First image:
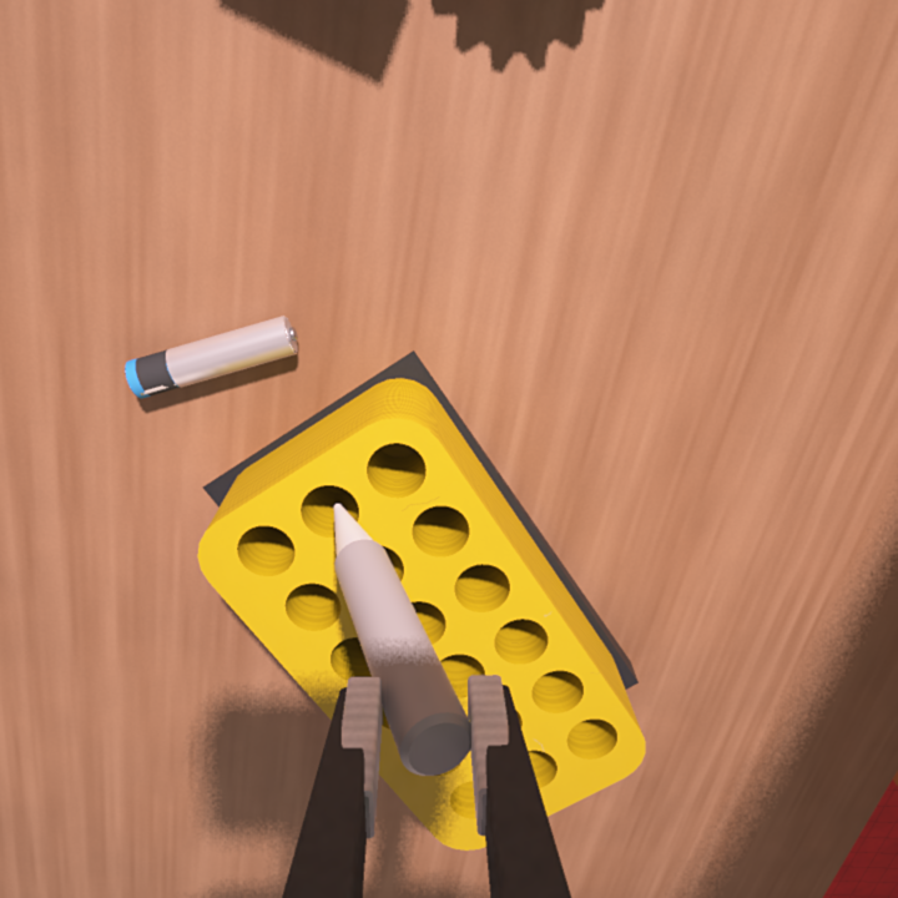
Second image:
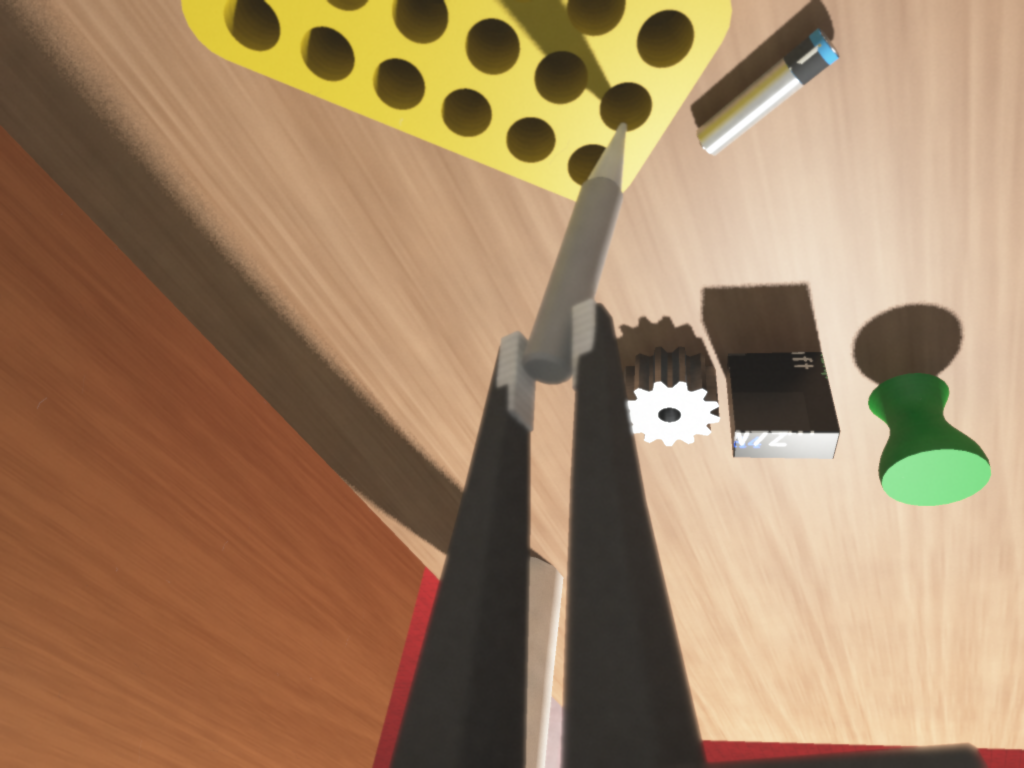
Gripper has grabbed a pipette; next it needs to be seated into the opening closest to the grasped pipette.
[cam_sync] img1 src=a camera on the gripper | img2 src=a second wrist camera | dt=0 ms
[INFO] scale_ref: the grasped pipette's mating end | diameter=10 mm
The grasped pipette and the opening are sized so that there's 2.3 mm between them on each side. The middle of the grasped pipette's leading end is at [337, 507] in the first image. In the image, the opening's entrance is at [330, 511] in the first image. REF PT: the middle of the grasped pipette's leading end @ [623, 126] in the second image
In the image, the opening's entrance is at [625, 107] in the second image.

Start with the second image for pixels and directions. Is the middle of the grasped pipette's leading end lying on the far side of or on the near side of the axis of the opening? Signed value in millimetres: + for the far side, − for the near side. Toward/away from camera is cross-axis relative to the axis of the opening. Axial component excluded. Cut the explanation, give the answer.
3
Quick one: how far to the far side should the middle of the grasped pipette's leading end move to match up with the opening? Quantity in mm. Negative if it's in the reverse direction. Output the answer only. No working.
-3
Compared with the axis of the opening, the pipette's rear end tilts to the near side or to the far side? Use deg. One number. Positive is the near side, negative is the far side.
-6
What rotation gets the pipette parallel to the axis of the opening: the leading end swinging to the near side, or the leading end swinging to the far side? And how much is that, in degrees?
6° to the far side
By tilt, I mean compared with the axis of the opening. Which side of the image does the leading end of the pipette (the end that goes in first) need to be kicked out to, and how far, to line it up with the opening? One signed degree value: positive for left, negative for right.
15°
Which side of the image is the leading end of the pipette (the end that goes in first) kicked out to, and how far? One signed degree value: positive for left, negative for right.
-15°
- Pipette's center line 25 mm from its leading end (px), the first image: [357, 555]
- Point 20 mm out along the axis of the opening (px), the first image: [320, 550]
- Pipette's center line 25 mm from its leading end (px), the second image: [604, 185]
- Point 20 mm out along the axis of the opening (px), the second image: [629, 145]
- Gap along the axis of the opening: 3 mm
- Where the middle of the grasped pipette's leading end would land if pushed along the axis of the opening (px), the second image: [622, 120]
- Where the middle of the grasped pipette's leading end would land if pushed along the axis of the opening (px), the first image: [339, 501]
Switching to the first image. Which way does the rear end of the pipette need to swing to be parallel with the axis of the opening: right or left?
Left
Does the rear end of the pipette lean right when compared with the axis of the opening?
Yes
